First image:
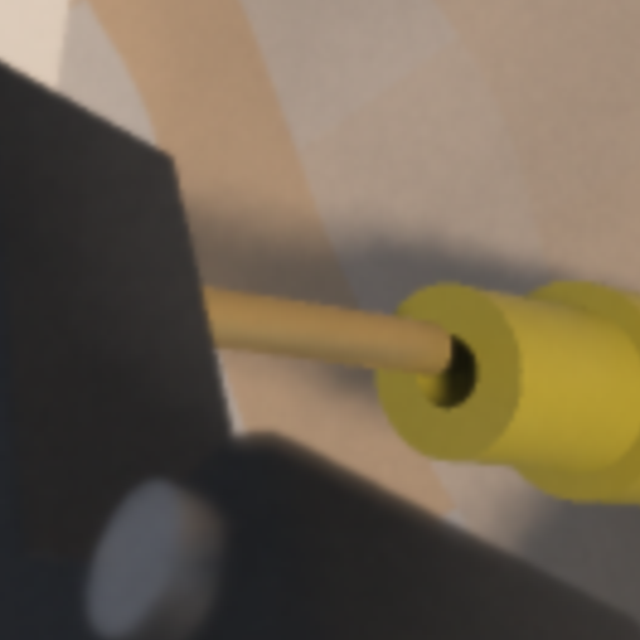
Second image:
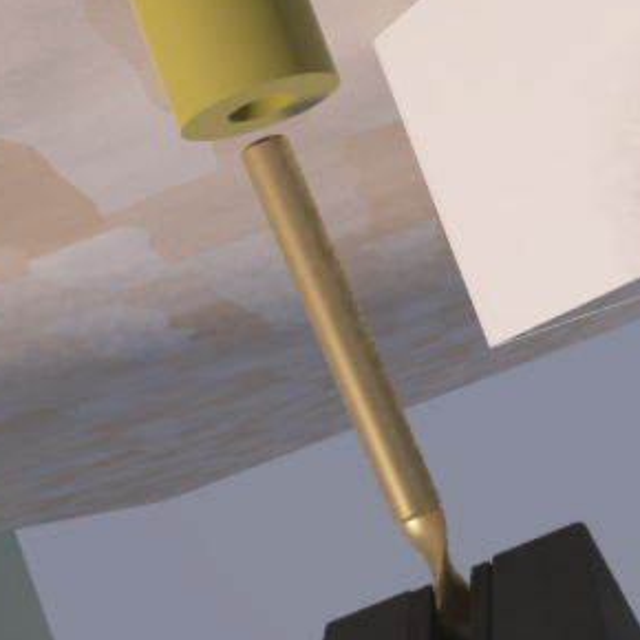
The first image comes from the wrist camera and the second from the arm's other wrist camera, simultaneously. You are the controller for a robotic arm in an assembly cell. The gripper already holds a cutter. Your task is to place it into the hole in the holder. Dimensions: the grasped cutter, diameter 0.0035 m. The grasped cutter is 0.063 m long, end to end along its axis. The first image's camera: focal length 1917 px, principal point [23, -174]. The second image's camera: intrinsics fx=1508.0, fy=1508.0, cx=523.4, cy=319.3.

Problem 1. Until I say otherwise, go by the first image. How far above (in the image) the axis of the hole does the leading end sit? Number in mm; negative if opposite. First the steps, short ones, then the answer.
Leading end at [432, 349], hole at [446, 371]
Gap along the axis ≈ 2.1 mm
Pushed straight in, it lands at [450, 351]
Its miss has a component of 20.0 px toward the top of the picture
Scale that way ≈ 15.14 px/mm
Offset = 20.0 / 15.14 = 1.3 mm
=> 1.3
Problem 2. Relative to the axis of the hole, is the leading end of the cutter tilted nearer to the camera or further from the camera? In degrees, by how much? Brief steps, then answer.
If it were straight, the cutter would be seen about 34° from end-on
It's seen about 36° from end-on
Its rear end leans 36 - 34 = 2° further from the camera, so its leading end points nearer to the camera
=> Nearer, 2°
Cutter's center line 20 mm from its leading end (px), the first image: [235, 320]
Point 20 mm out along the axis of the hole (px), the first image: [262, 346]
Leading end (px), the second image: [262, 142]
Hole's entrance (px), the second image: [261, 107]
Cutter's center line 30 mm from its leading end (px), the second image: [429, 539]
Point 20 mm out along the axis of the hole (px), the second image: [363, 376]
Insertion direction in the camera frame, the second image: [-0.36, -0.93, 0.06]
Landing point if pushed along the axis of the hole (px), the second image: [252, 115]
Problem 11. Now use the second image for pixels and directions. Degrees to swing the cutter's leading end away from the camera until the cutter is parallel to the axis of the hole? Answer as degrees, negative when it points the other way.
1
